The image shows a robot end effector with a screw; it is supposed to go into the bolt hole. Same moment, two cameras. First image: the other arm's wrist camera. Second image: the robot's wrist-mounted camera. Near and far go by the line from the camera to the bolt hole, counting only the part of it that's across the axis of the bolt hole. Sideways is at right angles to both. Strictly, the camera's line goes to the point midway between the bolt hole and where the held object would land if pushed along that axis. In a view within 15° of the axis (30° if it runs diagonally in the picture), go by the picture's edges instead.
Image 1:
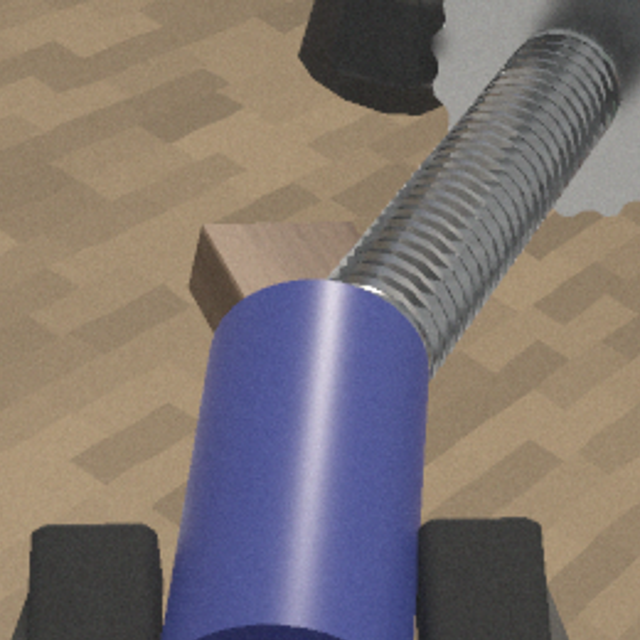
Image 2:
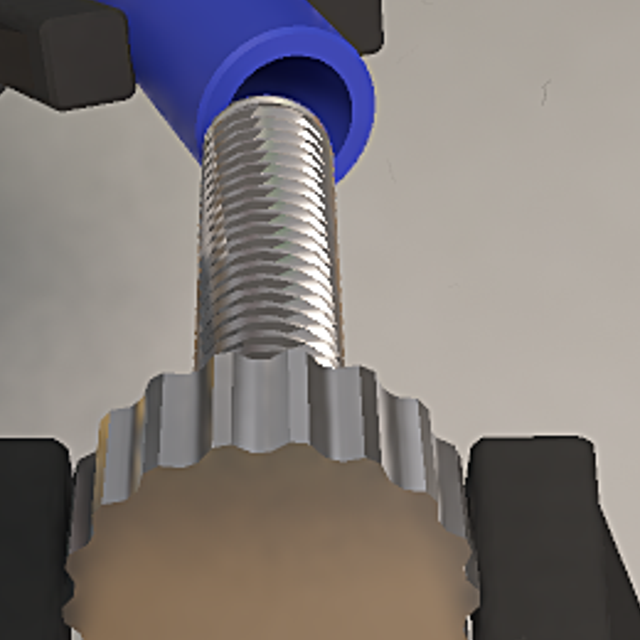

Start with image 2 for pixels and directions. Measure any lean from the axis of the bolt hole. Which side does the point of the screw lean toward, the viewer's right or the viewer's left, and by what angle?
The viewer's right, 19°
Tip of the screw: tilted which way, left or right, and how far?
19° to the right
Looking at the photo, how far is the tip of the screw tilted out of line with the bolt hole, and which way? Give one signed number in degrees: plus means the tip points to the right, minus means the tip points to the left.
19°
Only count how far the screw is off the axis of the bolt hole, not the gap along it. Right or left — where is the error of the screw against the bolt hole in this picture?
Left
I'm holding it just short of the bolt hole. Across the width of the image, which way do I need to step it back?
To the right.
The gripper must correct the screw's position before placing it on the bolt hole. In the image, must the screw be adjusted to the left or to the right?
To the right
